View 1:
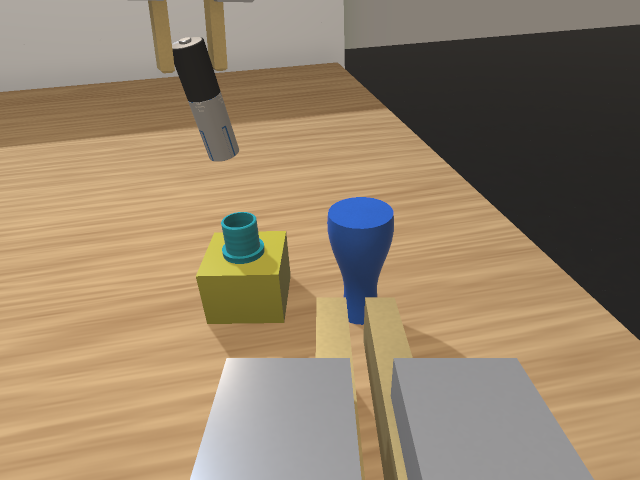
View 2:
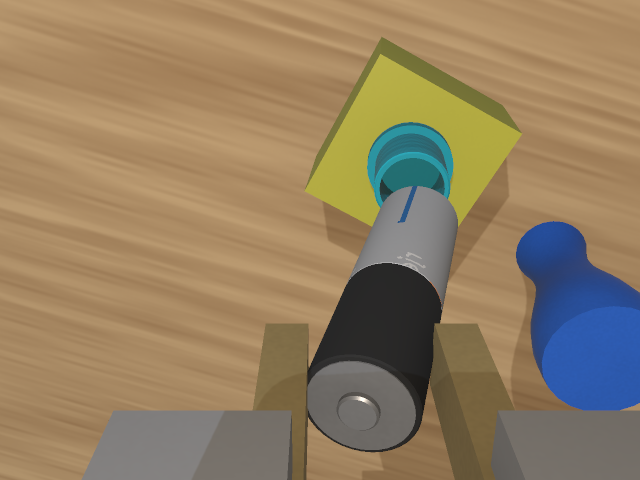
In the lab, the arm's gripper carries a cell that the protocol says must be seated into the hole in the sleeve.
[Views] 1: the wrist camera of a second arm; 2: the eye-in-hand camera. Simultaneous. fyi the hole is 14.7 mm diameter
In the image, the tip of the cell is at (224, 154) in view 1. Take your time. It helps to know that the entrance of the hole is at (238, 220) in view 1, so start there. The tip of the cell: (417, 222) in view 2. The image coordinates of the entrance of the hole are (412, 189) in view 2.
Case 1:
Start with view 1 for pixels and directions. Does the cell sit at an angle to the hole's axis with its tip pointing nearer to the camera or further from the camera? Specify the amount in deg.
Further, 5 deg
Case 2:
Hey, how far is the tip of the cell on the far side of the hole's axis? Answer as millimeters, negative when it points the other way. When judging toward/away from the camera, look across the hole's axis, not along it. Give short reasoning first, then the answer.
View 1: tip at (224, 154), hole at (238, 220)
View 2: tip at (417, 222), hole at (412, 189)
Let g be the gap along the axis, d the offset away from view 1's camera, and s the offset to the right in view 1
s ≈ -1.5 mm
In view 1 it looks 31.0 mm out along the axis: 0.88 g + 0.48 d = 31.0
In view 2 it looks 6.0 mm out along the axis: 0.34 g - 0.88 d + 0.34 s = 6.0
Solving: g = 32.4 mm, d = 5.1 mm
Answer: 5.1
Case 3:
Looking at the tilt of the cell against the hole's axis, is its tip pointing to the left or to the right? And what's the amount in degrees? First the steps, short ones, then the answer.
Tip at (224, 154)
50 mm back along its center line: (185, 42)
If it were straight, that would be at (204, 37)
The difference has a component of 19.5 px to the left
At about 2.57 px/mm, that's 19.5 / 2.57 = 7.6 mm
Its tail end leans asin(7.6 / 50) = 9° that way, so its tip points to the right
Answer: Right, 9 deg
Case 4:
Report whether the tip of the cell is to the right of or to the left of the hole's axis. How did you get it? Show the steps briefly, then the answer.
Tip at (224, 154), hole at (238, 220)
Gap along the axis ≈ 32.5 mm
Pushed straight in, it lands at (234, 215)
Its miss has a component of 3.1 px to the left
Scale that way ≈ 2.05 px/mm
Offset = 3.1 / 2.05 = 1.5 mm
Answer: Left
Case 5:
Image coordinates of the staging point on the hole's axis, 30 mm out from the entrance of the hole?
(229, 163)
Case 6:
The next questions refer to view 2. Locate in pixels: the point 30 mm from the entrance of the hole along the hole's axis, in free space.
(417, 244)
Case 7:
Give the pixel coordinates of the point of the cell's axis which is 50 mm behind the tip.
(359, 407)
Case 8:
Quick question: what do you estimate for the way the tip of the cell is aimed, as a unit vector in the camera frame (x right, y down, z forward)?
[0.26, -0.45, 0.85]
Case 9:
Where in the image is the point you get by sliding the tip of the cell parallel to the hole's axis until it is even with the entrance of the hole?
(412, 165)
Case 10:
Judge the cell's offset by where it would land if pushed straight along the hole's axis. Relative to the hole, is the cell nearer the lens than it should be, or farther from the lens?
Nearer
